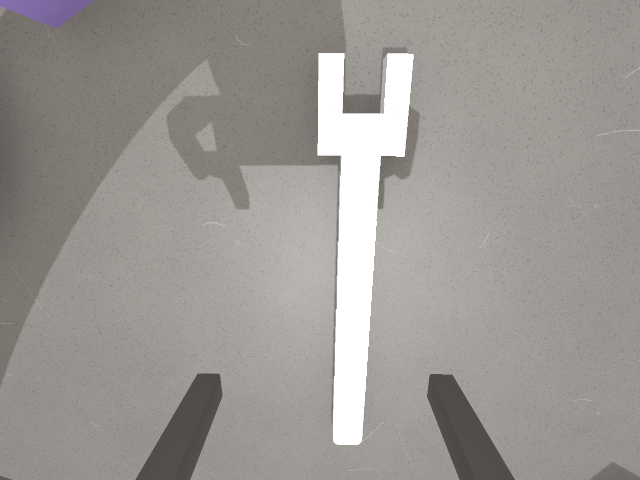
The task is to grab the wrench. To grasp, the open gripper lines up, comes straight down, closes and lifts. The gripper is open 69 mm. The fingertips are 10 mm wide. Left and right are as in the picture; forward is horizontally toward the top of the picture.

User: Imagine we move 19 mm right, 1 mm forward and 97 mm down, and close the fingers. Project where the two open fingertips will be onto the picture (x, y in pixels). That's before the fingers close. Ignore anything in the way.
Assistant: [299, 267] and [411, 267]

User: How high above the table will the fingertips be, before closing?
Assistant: 10 mm

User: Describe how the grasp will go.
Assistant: It's held firmly, and lifts cleanly.
